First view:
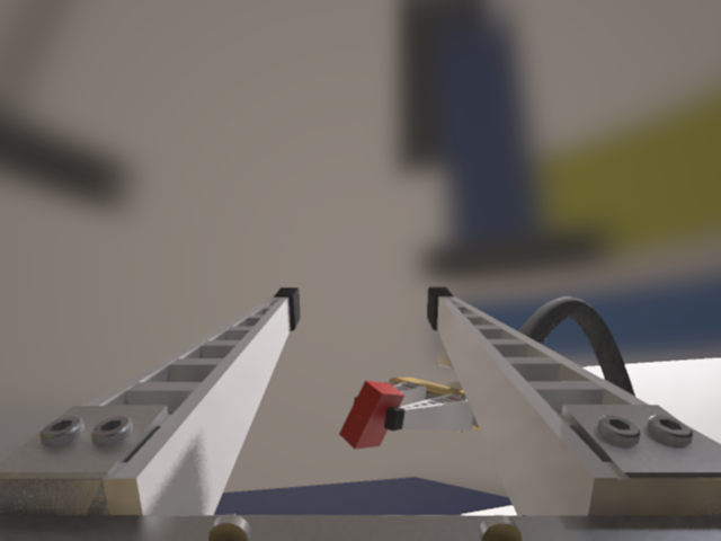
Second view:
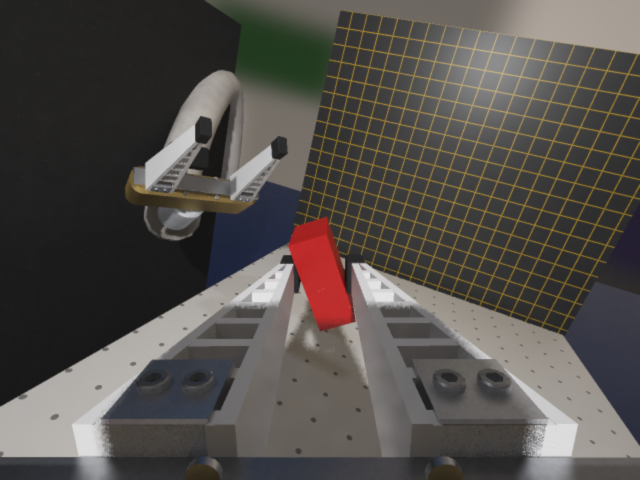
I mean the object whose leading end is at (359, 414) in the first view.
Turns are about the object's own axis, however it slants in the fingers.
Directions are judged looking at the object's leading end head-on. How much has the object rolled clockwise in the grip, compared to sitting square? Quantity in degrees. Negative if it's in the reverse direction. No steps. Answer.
18

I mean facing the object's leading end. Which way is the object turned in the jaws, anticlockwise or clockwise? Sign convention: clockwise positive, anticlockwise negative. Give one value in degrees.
18

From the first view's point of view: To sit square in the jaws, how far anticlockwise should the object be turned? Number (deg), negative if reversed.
18

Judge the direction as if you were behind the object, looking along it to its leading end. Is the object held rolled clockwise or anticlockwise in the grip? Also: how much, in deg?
18° anticlockwise
